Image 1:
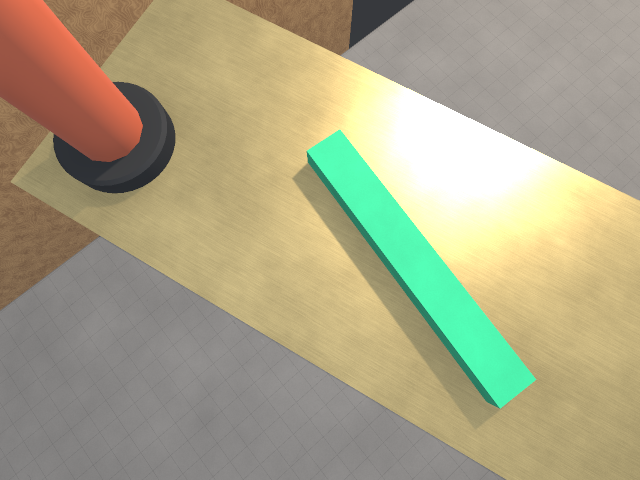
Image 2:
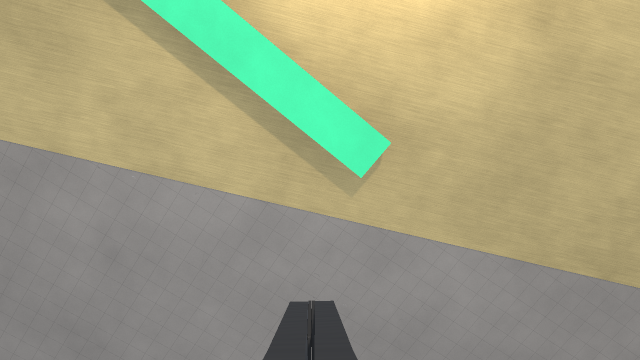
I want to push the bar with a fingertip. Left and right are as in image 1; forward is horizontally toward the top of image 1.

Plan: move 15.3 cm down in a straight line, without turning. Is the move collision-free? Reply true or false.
true
